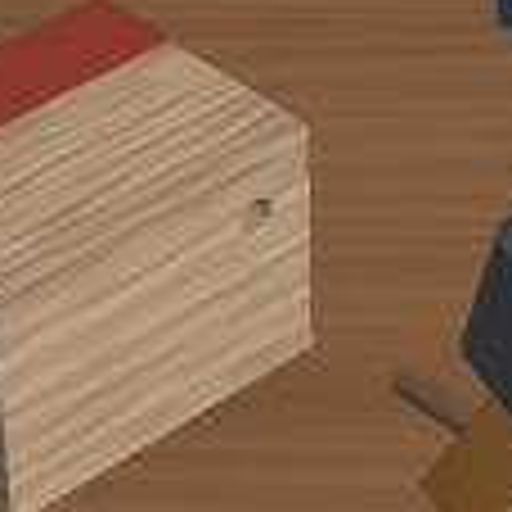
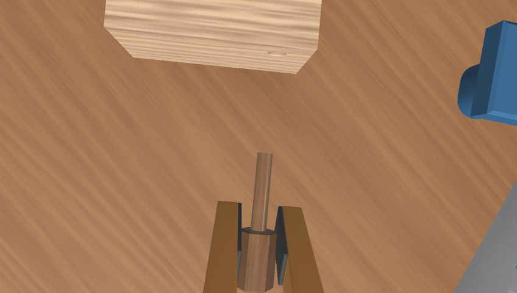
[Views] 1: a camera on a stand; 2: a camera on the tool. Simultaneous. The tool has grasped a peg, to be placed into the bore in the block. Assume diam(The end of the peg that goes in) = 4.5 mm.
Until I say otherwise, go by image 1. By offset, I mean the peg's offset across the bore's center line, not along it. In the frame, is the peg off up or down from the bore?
down
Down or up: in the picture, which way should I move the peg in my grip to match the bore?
up
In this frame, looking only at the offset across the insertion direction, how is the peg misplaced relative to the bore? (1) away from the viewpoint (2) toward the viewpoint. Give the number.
1
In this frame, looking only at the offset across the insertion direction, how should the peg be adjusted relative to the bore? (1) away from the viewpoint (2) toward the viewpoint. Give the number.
2
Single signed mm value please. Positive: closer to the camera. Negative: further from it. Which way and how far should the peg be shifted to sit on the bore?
8.3
